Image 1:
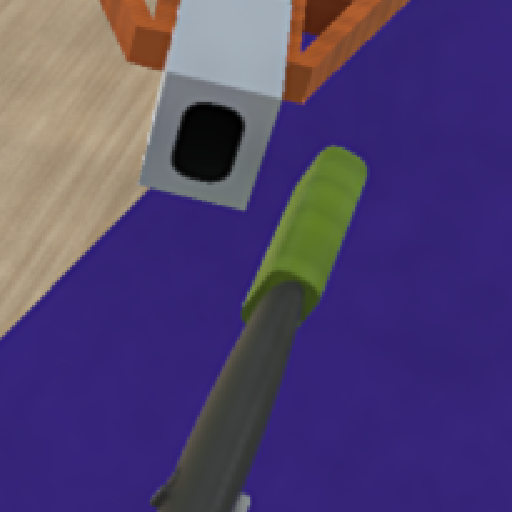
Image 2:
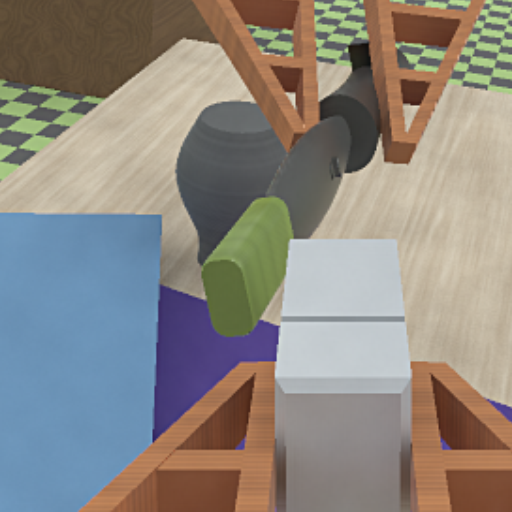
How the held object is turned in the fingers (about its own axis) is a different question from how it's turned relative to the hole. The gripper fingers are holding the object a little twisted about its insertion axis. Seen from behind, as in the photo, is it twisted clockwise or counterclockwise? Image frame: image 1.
Clockwise

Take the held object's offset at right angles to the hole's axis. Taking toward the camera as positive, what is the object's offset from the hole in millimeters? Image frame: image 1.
-1.6 mm

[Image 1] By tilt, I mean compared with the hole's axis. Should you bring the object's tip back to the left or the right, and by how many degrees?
The left, 13°

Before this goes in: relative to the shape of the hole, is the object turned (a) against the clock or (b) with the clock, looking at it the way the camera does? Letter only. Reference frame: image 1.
b

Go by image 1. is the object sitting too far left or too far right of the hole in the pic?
too far right
